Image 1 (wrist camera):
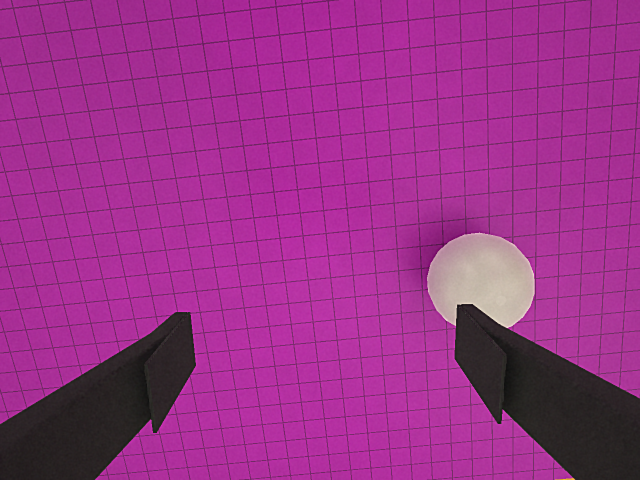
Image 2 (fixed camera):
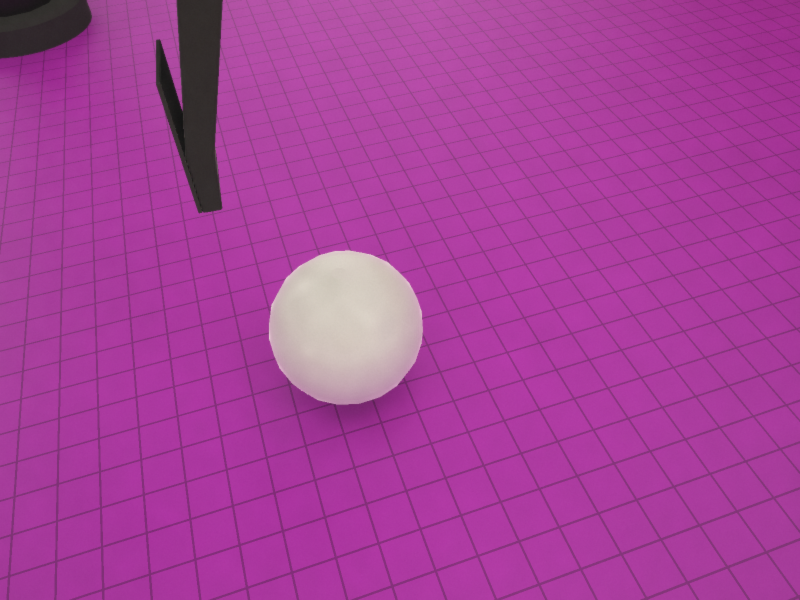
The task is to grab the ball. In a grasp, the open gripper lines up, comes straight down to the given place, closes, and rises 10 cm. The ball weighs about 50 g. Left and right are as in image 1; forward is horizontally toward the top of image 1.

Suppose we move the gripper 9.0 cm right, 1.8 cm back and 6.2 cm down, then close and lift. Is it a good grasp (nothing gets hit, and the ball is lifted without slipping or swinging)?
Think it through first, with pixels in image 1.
Open fingertips: (396, 317) and (578, 312)
Their height above the table: 3.1 cm
Way in: clear.
The fingers overlap it by 2.2 cm from their tips.
Width at the pads: 5.0 cm
Once gripped, the pads press on it about 15° from head-on.
Weight: about 50 g
Center of mass: (478, 282), 1.6 cm horizontally from the middle of where it's gripped
The pads can hold that.
Answer: Yes

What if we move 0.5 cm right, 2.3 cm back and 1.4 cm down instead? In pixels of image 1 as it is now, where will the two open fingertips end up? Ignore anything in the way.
(219, 374) and (452, 367)

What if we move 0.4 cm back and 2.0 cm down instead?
(208, 325) and (438, 319)
